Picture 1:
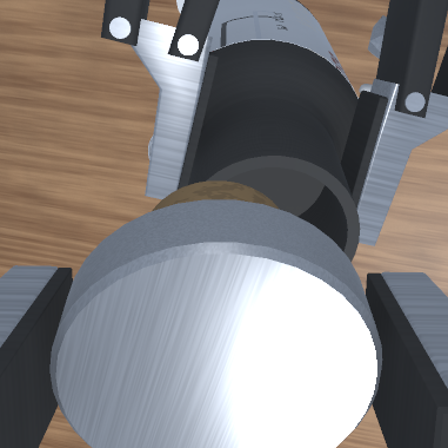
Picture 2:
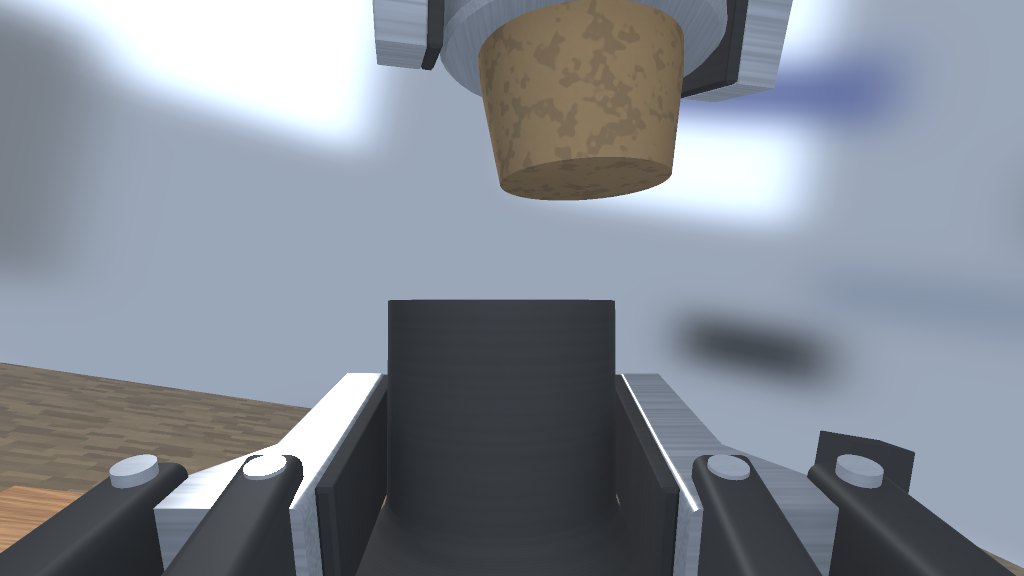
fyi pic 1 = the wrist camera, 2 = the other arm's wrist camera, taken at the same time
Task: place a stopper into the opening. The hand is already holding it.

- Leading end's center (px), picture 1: (216, 246)
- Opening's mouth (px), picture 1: (270, 236)
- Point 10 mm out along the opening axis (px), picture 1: (273, 263)
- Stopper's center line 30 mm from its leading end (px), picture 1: (218, 370)
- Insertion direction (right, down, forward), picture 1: [-0.01, -0.44, 0.90]
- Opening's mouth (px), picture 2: (502, 300)
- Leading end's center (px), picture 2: (584, 182)
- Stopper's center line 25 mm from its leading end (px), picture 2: (577, 32)
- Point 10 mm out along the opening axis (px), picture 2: (502, 243)
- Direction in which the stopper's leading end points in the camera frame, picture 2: [0.04, 1.00, -0.05]
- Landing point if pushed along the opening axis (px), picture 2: (584, 300)
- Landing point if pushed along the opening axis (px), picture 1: (218, 195)

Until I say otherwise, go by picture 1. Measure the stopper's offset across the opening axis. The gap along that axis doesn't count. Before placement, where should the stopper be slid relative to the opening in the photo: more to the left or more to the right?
It should be slid more to the right.

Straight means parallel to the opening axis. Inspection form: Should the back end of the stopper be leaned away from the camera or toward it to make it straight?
The back end should be leaned 1.7° toward the camera.

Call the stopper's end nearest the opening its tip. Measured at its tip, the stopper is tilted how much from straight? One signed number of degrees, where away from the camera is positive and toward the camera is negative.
-1.7°

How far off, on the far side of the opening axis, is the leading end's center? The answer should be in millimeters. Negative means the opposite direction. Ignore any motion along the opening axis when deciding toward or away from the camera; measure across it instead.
-10.6

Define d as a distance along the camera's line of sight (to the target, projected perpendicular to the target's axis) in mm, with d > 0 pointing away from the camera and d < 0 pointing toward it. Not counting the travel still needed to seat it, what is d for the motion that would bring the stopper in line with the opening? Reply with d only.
10.6

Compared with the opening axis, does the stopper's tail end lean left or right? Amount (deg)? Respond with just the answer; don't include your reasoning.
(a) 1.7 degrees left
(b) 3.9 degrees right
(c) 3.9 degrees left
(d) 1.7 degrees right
d

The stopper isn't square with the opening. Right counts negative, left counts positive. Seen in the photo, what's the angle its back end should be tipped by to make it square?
1.7°
